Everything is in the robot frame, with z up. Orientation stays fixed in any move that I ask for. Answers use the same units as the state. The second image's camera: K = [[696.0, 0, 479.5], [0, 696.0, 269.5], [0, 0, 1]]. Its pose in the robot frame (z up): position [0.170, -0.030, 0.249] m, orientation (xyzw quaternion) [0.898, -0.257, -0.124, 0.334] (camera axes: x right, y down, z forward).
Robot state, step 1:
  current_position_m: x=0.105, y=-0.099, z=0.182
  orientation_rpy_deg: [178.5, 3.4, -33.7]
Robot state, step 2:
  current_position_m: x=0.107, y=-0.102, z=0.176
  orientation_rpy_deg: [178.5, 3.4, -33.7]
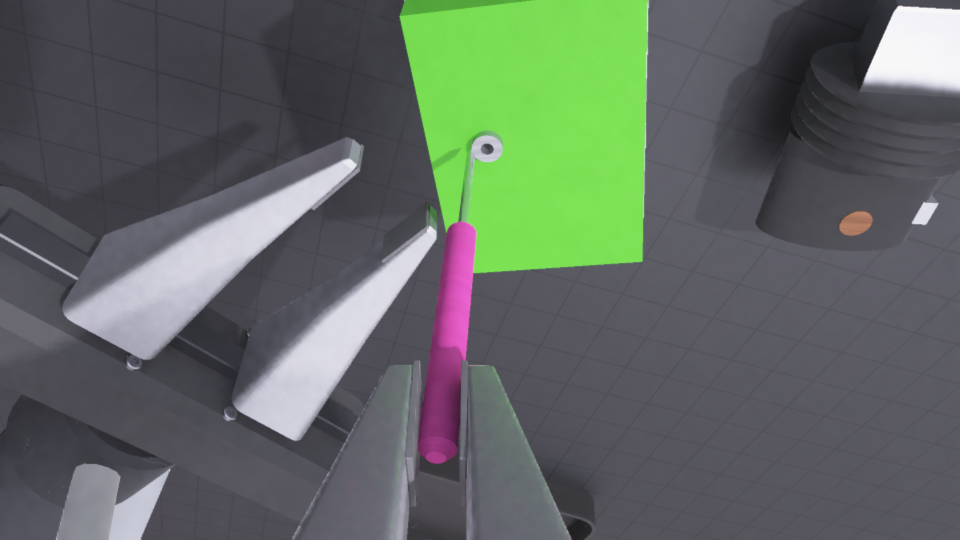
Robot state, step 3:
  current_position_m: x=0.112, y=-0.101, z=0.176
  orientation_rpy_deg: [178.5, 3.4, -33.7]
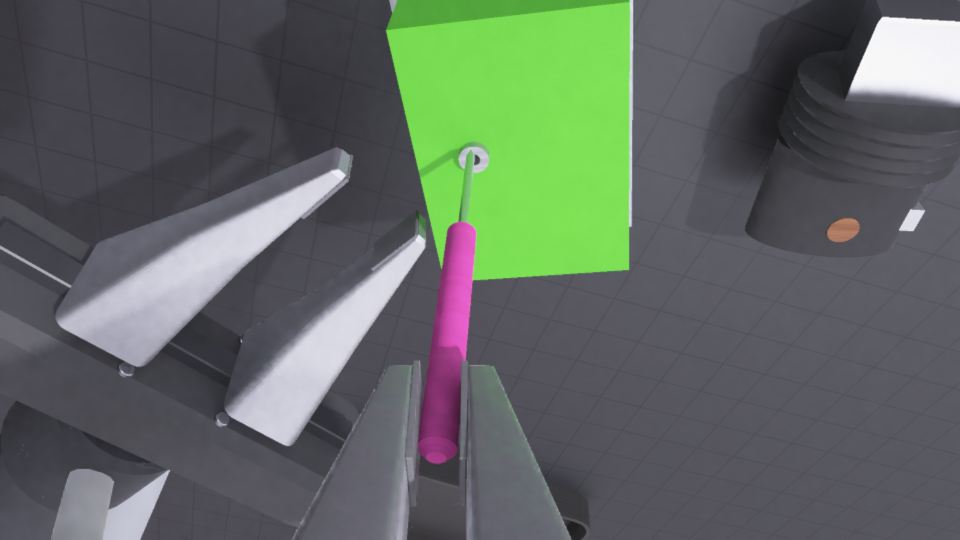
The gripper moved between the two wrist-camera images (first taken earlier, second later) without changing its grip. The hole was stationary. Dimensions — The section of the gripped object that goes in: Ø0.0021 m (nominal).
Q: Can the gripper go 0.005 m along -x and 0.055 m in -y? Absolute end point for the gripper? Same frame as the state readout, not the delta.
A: x=0.107, y=-0.156, z=0.176

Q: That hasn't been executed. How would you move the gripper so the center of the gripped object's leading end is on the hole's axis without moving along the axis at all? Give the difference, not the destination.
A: x=-0.002, y=-0.004, z=0.000

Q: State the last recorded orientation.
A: [178.5, 3.4, -33.7]
